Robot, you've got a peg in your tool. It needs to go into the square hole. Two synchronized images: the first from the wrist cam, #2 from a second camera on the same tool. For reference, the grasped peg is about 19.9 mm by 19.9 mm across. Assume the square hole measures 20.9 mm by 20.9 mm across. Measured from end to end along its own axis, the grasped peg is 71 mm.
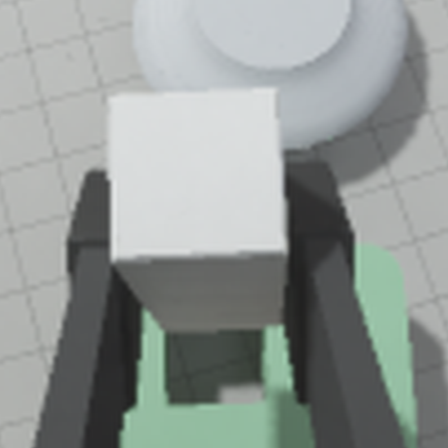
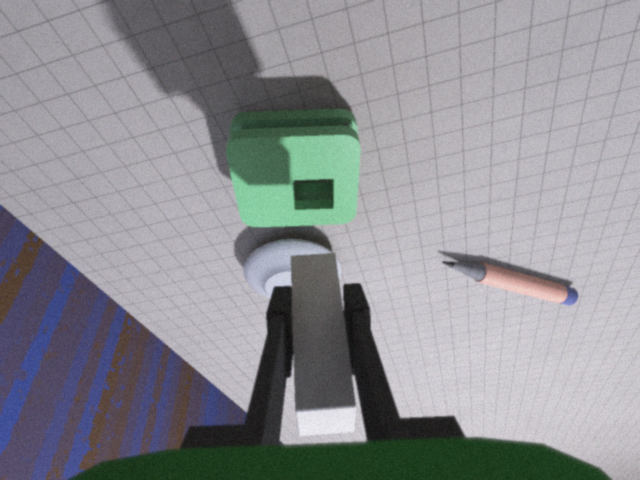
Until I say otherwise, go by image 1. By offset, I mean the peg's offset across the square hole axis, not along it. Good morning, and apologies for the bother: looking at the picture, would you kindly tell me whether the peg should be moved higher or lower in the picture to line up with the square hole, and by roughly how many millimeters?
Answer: Lower, by 6.4 mm

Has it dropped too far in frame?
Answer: No

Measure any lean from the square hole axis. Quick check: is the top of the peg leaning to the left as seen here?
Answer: Yes.

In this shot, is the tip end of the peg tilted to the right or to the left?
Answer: It's tilted to the right.

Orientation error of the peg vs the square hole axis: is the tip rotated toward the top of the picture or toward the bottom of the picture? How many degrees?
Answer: Up, 5 degrees

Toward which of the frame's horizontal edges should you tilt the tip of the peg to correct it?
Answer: Toward the bottom edge
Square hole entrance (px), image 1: x=215, y=354
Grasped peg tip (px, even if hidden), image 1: x=219, y=273
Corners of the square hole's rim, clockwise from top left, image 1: x=162, y=307, x=264, y=303, x=269, y=402, x=165, y=406
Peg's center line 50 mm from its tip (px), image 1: x=205, y=211
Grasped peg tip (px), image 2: x=313, y=268
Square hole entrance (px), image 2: x=313, y=194
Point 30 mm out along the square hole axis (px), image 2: x=315, y=238
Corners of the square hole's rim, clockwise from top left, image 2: x=291, y=180, x=334, y=178, x=333, y=208, x=294, y=210
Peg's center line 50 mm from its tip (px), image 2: x=321, y=366
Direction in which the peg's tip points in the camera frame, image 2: [-0.07, -0.69, 0.72]
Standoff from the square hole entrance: 42.5 mm
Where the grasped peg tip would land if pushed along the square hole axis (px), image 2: x=311, y=203
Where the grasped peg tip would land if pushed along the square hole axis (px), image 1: x=220, y=324

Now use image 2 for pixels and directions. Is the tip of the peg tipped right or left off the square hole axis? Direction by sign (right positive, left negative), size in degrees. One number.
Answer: -2

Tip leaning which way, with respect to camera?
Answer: Away from the camera.

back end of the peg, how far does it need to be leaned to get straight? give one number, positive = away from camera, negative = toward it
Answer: +5°
